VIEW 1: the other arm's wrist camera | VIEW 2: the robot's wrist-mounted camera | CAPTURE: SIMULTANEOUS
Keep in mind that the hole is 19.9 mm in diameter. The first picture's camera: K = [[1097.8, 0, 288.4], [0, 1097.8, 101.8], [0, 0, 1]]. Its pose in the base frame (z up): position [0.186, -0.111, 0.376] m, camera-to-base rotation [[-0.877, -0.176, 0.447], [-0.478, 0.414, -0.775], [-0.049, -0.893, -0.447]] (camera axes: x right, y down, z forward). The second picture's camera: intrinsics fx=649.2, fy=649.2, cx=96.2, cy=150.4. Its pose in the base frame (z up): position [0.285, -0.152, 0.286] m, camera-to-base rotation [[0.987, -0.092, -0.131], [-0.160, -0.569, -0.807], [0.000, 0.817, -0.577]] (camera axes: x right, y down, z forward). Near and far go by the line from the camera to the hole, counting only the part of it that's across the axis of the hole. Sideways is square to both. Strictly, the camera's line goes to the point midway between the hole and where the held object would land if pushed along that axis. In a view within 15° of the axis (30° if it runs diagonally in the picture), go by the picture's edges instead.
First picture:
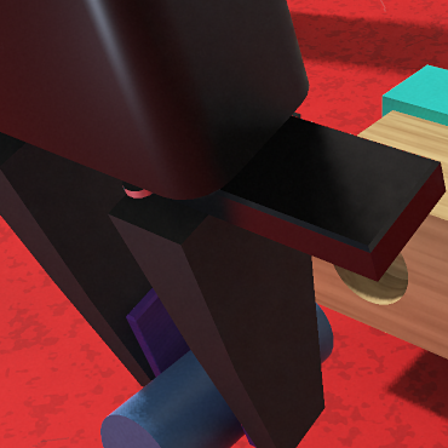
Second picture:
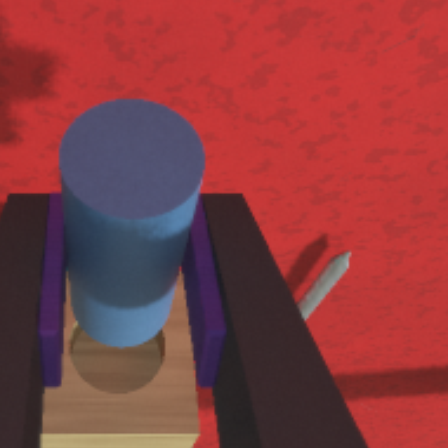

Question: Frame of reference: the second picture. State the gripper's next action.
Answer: It's lined up and straight, so push it straight in.
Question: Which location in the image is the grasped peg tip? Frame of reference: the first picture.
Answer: [296, 323]
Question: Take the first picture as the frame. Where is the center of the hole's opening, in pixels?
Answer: [367, 262]
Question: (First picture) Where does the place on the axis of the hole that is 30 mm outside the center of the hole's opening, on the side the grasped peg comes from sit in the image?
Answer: [279, 338]
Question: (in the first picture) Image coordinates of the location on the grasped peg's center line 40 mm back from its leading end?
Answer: [153, 446]
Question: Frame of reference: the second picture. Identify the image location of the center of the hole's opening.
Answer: [117, 344]
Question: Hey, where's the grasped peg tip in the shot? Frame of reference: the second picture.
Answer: [120, 297]
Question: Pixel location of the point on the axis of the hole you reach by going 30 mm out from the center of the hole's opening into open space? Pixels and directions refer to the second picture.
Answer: [121, 284]
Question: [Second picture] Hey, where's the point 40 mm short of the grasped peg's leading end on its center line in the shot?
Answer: [130, 172]
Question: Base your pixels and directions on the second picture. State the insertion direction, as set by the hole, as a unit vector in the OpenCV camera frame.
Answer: [0.00, 0.58, 0.82]
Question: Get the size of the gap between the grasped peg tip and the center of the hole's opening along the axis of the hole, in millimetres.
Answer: 25 mm
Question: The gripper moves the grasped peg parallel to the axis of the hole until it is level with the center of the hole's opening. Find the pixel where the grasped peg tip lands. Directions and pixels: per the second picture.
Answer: [117, 344]
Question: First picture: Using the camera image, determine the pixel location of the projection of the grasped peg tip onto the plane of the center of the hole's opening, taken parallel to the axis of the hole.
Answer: [368, 262]
